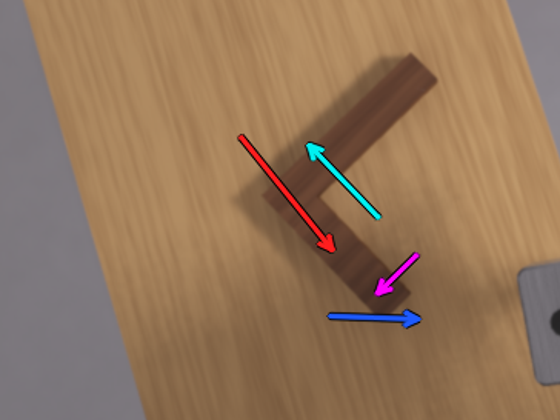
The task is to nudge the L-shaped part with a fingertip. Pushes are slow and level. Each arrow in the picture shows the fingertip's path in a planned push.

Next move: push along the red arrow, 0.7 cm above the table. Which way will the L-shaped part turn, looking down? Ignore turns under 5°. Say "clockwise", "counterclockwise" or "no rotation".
counterclockwise
